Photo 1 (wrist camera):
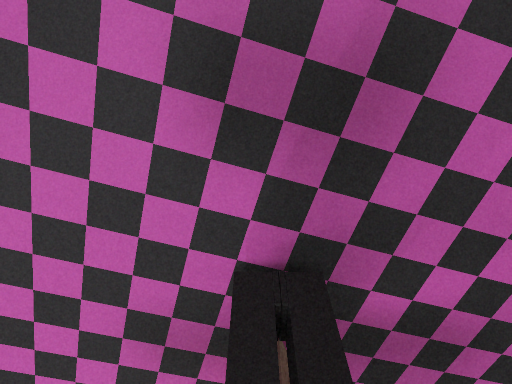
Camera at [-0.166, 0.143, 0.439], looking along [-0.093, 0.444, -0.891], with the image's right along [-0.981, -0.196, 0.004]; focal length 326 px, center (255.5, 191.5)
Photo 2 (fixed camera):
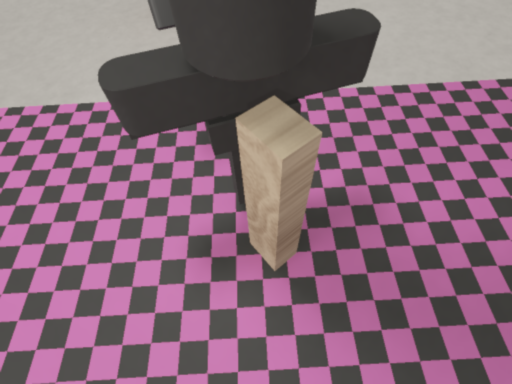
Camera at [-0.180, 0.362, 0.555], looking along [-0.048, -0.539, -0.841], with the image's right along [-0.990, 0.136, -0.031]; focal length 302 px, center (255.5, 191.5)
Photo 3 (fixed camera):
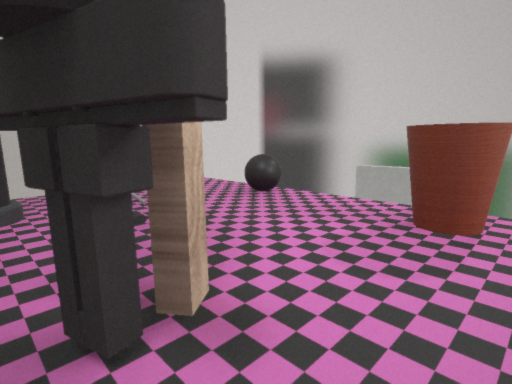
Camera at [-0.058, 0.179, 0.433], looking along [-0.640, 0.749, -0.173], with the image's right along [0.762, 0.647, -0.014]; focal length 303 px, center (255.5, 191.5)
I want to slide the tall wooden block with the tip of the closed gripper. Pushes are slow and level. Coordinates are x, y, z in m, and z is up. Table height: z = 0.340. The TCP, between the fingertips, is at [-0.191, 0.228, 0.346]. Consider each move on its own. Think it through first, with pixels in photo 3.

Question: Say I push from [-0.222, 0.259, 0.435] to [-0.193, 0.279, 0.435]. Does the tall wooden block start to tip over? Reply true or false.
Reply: Center of mass: [178, 194]
Path: [120, 137] to [184, 136]
The push is 0.095 m up, and the edge of the base is 0.011 m past the center of mass.
Tipping takes table friction over about 0.1, and most tables have more.
Answer: true

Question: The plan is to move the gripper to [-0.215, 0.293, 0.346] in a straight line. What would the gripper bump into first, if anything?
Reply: Path of the gripper's tip: [103, 336] to [189, 272]
Height above the table: 0.006 m to 0.006 m
After 0.012 m, the body of the gripper hits the tall wooden block at [137, 68].
Answer: The tall wooden block
